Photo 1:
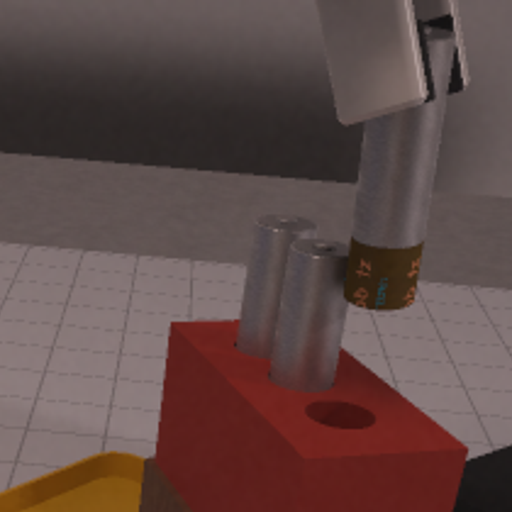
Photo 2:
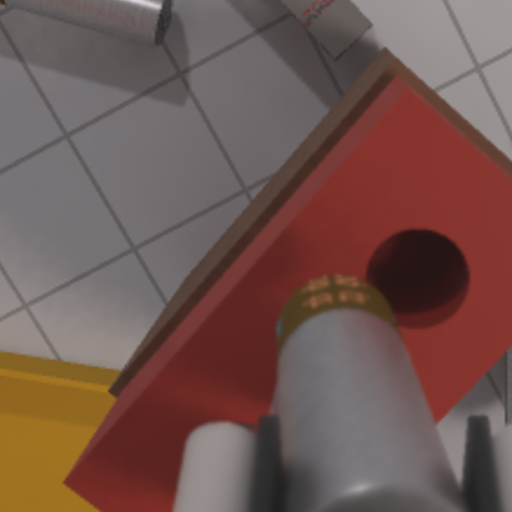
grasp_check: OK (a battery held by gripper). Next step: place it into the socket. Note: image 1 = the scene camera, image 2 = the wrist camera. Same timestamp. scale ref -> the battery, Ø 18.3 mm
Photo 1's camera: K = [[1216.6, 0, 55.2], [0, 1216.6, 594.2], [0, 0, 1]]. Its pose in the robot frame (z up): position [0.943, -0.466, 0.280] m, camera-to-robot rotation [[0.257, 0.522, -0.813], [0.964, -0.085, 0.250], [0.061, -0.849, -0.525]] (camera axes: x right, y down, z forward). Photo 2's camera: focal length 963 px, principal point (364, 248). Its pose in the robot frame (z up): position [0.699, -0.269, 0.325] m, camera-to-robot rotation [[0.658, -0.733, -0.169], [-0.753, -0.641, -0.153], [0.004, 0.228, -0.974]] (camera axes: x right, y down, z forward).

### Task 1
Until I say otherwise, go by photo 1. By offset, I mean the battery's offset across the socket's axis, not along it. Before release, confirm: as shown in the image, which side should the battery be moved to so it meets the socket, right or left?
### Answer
Left

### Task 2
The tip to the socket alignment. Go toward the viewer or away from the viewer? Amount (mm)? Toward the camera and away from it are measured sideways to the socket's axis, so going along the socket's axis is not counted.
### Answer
toward, 14 mm

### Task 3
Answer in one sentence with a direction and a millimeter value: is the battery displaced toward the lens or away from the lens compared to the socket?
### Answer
It is displaced 14 mm away from the lens.

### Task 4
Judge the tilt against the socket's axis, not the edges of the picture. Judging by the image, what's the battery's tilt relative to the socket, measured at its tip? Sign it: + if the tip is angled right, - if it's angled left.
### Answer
3.4°

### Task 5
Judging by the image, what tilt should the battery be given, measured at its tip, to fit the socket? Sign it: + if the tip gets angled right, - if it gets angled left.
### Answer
-3.4°

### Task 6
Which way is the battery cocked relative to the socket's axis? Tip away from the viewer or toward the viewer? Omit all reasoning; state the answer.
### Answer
away

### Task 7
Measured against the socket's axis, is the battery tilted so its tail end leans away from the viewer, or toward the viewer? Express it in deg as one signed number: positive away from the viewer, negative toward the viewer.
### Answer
-4.4
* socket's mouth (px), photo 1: (340, 414)
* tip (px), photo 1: (378, 298)
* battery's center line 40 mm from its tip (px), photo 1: (400, 142)
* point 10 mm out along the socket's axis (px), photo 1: (347, 379)
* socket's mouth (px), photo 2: (417, 279)
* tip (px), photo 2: (336, 330)
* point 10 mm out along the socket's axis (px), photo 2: (420, 294)
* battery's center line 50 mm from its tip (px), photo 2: (368, 493)
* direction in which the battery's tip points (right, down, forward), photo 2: [-0.09, -0.26, 0.96]
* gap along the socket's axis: 28 mm
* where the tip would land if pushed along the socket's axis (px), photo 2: (339, 282)
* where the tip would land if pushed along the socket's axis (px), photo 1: (358, 398)

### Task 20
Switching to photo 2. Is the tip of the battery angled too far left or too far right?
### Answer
Too far left
